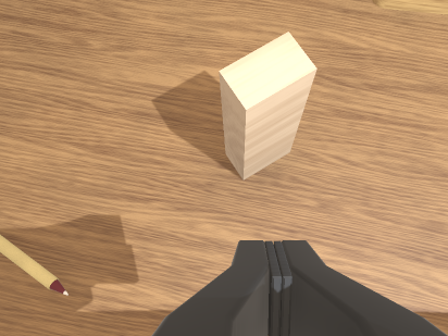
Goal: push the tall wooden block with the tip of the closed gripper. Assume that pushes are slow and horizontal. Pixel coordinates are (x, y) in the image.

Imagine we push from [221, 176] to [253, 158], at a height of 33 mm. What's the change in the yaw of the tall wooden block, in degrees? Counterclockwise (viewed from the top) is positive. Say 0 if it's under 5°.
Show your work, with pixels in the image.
In the image, it goes mostly right.
The center of mass is at [261, 120]. Projected to the push's height, it's at [259, 136].
The push's line passes below the center of mass.
Pushing right, below the center of mass, turns it counterclockwise.
Answer: 22
